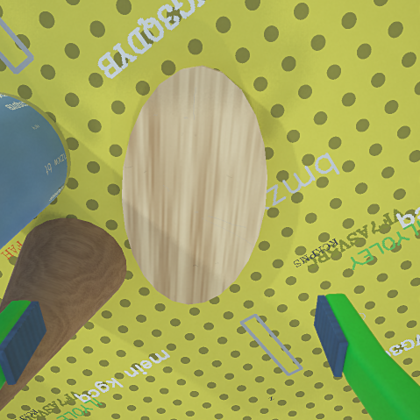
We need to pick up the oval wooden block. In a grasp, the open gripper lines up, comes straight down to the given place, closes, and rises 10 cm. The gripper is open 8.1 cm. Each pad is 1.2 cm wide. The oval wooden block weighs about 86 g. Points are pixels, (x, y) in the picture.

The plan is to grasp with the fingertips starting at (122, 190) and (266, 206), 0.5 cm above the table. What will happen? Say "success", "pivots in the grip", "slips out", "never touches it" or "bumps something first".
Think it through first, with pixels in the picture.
Way in: clear.
The fingers overlap it by 1.4 cm from their tips.
Width at the pads: 7.3 cm
Once gripped, the pads press on it head-on.
Weight: about 86 g
Center of mass: (194, 195), 0.5 cm horizontally from the middle of where it's gripped
The pads can hold that.
Answer: success
